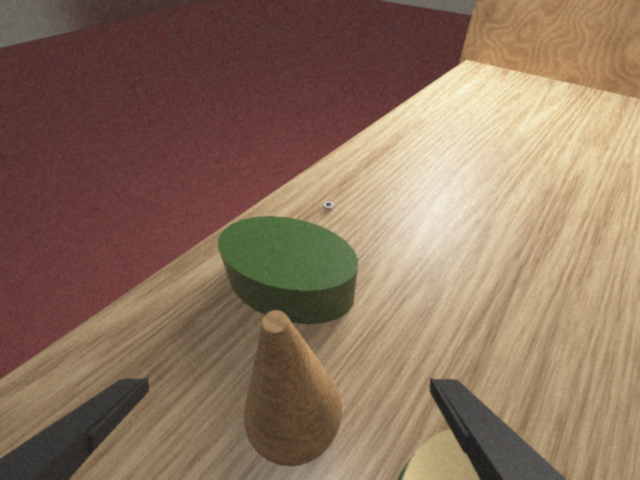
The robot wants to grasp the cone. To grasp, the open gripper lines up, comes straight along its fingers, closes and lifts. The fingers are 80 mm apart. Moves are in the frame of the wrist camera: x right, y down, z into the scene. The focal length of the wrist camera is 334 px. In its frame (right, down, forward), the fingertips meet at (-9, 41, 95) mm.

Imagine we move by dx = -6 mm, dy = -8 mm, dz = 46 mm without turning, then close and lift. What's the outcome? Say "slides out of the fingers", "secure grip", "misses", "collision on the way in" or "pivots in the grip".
secure grip
